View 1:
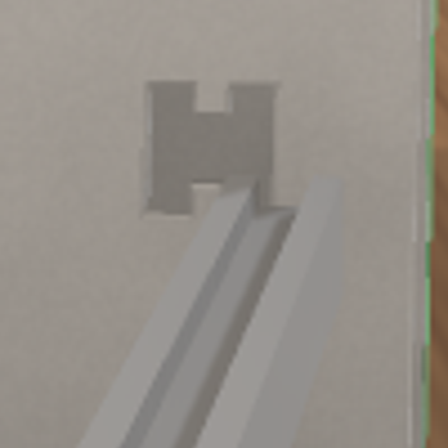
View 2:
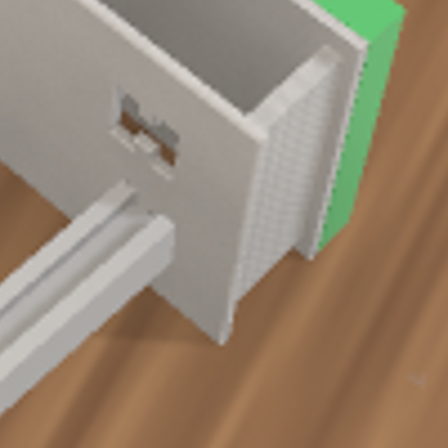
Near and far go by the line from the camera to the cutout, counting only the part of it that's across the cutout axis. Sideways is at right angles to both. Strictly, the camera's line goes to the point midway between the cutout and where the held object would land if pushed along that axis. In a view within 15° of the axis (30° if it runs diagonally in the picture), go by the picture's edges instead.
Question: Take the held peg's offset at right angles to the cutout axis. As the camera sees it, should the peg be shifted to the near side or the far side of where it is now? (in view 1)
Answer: the near side

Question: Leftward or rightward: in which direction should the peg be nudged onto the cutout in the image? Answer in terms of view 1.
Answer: Leftward

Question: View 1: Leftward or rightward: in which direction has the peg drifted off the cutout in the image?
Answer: Rightward

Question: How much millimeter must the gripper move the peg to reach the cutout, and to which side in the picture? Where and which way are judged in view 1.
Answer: 9 mm to the left

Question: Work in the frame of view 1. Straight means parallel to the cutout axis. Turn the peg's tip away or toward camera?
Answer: away

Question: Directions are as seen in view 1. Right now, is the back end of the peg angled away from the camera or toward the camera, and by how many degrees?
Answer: Away from the camera, 4 degrees
